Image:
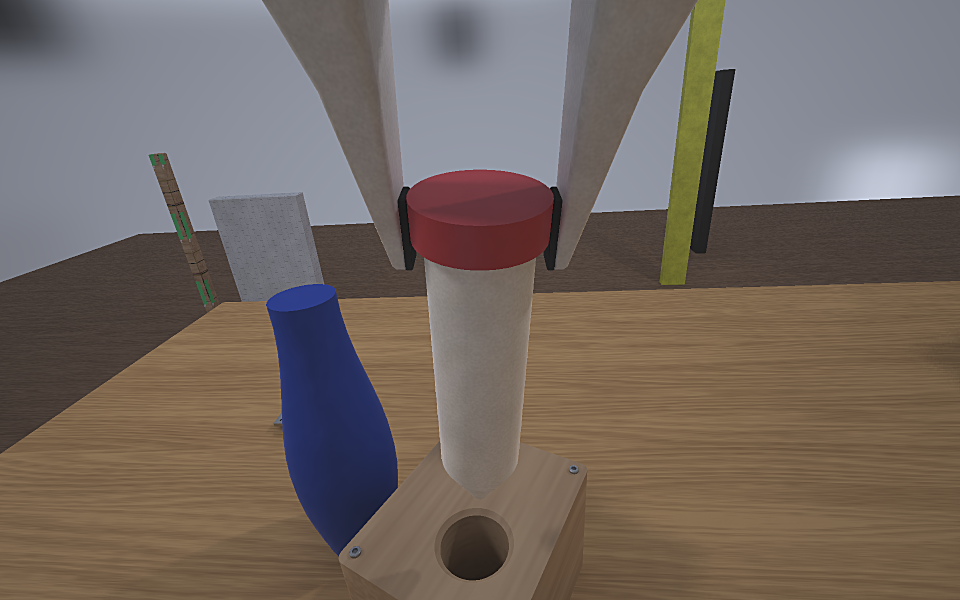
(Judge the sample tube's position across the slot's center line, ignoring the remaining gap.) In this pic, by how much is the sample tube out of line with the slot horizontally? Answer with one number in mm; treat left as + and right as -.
-4.0 mm

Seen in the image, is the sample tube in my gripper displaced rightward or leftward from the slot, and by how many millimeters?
Rightward, 4.0 mm

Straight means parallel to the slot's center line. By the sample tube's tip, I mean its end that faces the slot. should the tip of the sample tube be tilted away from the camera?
no

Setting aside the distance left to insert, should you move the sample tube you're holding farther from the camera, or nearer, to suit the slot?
Farther

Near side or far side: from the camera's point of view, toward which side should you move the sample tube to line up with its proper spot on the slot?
Far side

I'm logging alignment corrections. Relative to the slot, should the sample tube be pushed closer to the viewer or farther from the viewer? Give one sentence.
It should be pushed farther from the viewer.

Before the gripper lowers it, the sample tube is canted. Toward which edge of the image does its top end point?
Right

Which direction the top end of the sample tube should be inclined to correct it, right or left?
It should be inclined to the left.
